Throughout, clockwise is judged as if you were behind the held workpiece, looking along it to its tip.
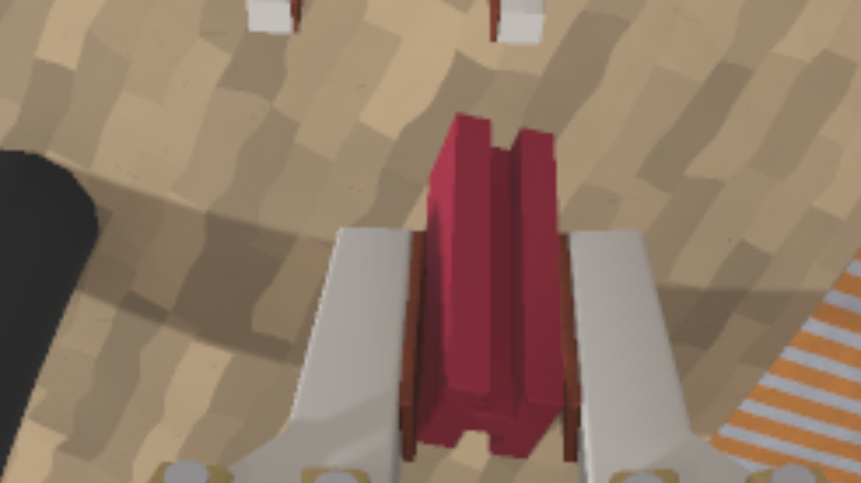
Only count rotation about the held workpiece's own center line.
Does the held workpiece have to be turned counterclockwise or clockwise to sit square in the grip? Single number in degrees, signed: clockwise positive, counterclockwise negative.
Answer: -17
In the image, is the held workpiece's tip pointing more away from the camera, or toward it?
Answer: away
